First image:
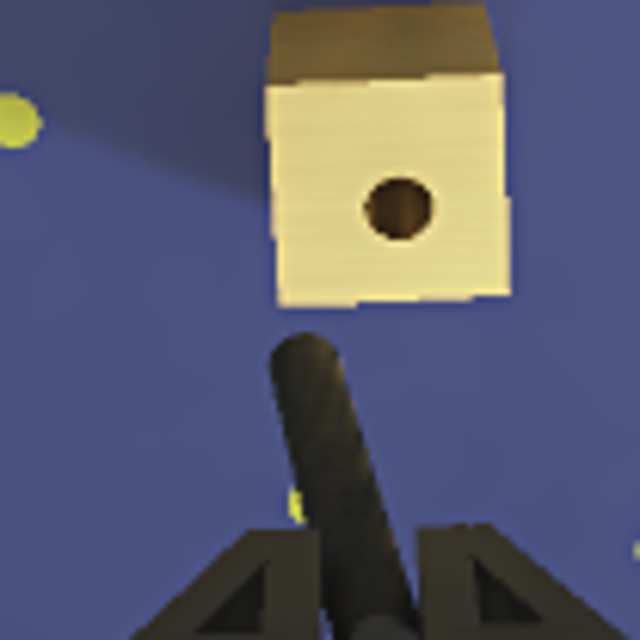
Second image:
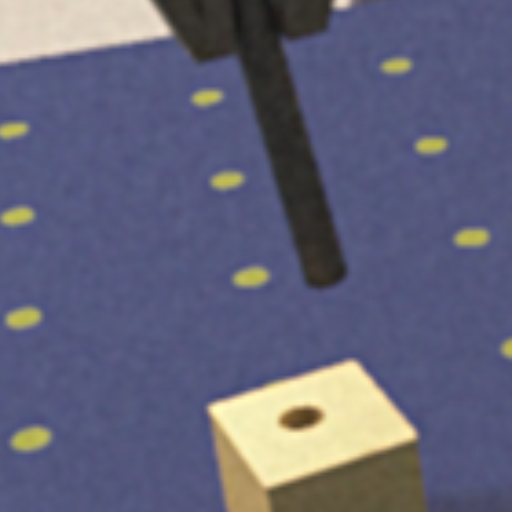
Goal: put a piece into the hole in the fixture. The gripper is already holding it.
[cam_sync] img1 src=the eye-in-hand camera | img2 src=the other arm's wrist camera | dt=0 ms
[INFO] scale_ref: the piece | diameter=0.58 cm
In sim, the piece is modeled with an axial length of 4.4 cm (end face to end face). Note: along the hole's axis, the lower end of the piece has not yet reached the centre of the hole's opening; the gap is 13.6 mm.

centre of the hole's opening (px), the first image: (399, 208)
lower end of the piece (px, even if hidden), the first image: (303, 362)
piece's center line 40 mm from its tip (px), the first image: (373, 618)
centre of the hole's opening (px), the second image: (301, 417)
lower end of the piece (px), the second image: (327, 278)
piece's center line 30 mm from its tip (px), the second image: (266, 71)
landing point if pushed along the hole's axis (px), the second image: (340, 369)
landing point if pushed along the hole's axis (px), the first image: (305, 295)
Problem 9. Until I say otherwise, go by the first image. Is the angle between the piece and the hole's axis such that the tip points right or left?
left
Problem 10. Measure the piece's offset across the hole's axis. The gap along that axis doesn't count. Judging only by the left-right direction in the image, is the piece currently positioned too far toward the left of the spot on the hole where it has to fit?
Yes
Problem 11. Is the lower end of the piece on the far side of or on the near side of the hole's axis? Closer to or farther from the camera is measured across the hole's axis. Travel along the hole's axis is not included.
far side
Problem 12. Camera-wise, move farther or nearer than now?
Nearer
